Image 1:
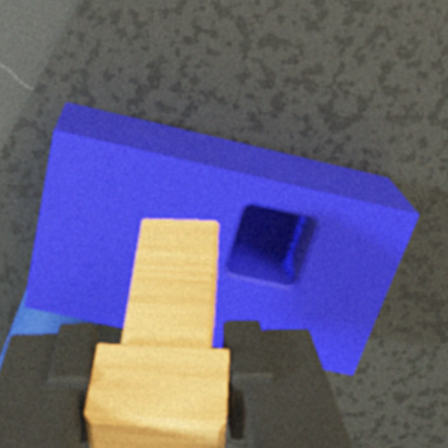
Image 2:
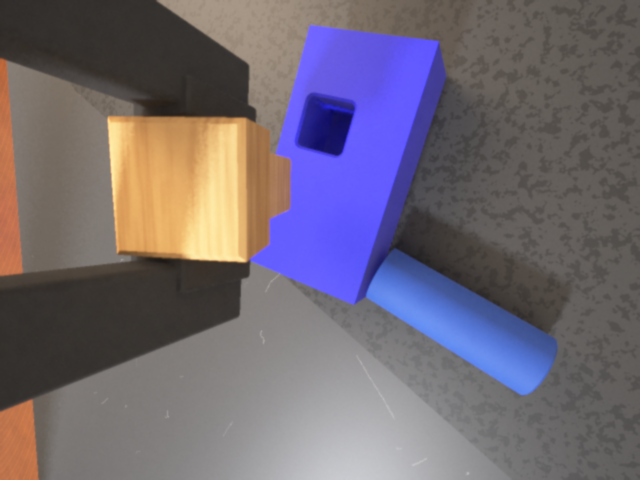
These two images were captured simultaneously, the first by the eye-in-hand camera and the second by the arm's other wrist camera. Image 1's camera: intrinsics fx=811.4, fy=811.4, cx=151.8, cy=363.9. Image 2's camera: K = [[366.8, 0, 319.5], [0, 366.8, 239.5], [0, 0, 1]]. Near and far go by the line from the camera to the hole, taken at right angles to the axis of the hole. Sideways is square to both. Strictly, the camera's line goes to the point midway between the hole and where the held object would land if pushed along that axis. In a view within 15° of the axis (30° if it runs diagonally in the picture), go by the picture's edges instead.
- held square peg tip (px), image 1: x=180, y=250
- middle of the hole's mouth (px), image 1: x=271, y=247
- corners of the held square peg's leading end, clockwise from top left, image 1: x=141, y=218, x=218, y=221, x=217, y=279, x=144, y=277
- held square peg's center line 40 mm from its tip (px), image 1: x=163, y=400
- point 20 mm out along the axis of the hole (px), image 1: x=283, y=283
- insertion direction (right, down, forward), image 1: [0.00, -0.50, 0.87]
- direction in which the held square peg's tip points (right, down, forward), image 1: [0.10, -0.73, 0.67]
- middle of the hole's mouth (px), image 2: x=324, y=124
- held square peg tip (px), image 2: x=265, y=183
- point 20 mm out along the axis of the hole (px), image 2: x=297, y=107
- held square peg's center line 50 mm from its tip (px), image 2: x=185, y=189
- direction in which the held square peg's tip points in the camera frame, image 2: [0.11, -0.17, 0.98]
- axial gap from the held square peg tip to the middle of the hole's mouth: 21 mm
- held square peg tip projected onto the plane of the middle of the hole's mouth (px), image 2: x=298, y=189
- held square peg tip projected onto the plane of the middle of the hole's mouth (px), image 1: x=177, y=214
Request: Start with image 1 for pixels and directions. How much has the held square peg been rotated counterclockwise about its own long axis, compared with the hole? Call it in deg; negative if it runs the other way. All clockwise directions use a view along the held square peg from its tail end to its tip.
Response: 14
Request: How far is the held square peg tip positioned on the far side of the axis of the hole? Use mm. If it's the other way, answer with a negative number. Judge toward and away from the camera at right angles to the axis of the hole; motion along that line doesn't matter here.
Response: -13
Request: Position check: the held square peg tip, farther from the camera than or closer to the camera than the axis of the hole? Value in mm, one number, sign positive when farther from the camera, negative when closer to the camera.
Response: -13
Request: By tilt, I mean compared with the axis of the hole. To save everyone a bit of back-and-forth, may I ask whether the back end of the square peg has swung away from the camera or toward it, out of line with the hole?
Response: Away
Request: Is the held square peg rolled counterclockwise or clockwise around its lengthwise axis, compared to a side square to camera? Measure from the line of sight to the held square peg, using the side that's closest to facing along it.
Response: counterclockwise
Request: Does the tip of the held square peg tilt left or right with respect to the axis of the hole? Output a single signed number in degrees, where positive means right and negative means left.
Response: 10
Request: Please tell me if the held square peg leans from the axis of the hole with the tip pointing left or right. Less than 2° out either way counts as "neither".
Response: right
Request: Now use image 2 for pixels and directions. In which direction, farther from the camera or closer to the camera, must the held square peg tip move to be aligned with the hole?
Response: closer
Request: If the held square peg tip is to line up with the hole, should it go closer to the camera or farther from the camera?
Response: closer
